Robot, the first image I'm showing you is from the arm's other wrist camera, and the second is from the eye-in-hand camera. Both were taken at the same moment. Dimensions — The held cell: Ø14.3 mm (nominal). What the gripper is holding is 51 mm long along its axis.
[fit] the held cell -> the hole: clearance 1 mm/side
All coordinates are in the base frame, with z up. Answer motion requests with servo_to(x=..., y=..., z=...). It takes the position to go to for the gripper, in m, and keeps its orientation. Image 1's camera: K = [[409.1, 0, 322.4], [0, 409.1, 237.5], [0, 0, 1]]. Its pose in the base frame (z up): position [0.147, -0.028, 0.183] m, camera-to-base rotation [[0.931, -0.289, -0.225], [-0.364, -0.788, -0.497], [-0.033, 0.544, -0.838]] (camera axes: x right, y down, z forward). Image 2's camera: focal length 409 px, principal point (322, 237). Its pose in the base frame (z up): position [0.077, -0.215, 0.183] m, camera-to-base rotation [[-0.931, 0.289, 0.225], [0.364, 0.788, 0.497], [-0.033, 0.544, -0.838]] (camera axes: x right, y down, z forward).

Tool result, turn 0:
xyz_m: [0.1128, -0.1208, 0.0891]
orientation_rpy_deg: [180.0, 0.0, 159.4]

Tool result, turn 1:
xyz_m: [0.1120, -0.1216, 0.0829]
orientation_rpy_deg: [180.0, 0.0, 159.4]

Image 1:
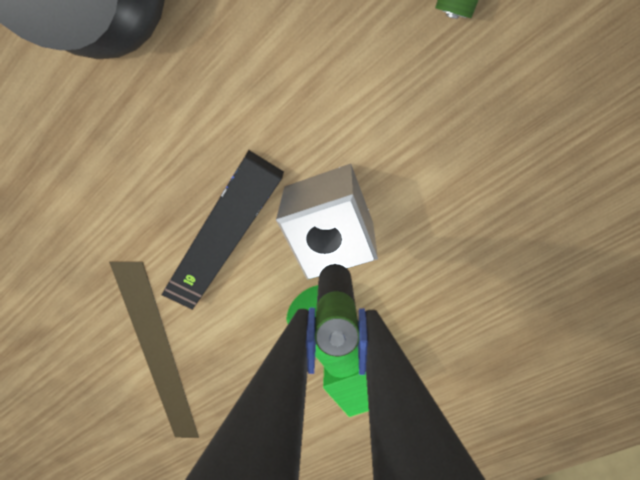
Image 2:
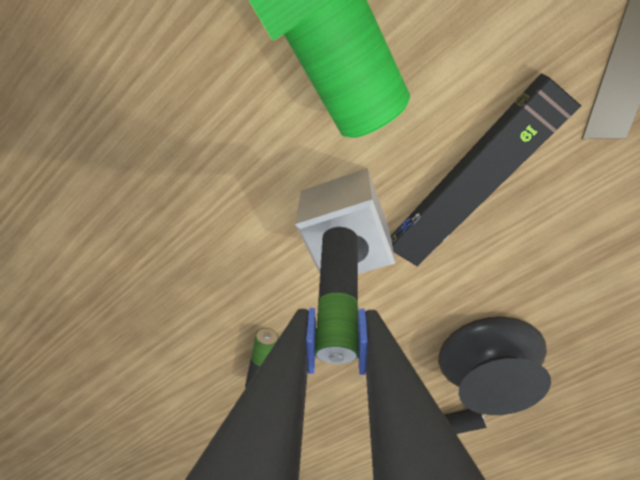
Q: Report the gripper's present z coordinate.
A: 0.0829

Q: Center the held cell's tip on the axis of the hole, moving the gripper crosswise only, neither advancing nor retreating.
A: servo_to(x=0.1121, y=-0.1077, z=0.0829)

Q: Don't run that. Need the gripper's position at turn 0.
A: [0.1128, -0.1208, 0.0891]
